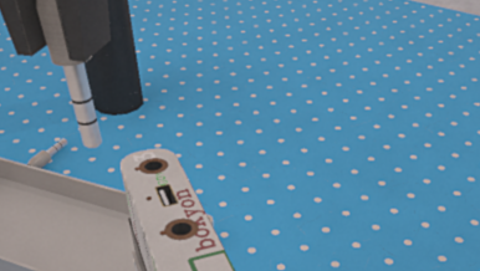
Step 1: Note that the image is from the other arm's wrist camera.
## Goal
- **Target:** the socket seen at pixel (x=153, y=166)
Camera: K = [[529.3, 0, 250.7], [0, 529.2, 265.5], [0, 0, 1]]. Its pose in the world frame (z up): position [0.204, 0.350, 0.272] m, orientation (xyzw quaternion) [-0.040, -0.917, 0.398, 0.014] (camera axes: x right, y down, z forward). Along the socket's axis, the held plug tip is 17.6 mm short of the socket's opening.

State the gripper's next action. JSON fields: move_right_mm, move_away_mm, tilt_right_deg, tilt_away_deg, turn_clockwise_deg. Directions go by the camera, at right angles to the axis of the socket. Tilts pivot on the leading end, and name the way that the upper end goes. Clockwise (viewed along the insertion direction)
{"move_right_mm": 19.8, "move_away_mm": 9.1, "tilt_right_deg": 1, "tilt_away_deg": 0, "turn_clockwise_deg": 0}
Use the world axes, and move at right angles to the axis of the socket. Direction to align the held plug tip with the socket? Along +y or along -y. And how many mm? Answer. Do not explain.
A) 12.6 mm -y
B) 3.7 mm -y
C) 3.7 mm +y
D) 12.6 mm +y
A
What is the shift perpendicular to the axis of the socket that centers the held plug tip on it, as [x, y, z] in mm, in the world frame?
[-17.8, -12.6, 0.0]
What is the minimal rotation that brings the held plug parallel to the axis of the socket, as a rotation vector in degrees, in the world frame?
[0, -1, 0]
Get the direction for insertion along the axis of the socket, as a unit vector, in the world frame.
[0.00, 0.00, -1.00]
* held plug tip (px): (93, 144)
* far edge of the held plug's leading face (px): (92, 141)
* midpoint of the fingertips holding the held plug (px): (65, 47)
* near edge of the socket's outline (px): (154, 170)
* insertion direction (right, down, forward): [0.01, 0.73, 0.68]
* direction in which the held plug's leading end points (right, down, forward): [0.02, 0.73, 0.68]
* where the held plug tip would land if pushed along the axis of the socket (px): (103, 187)
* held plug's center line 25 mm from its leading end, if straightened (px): (76, 74)
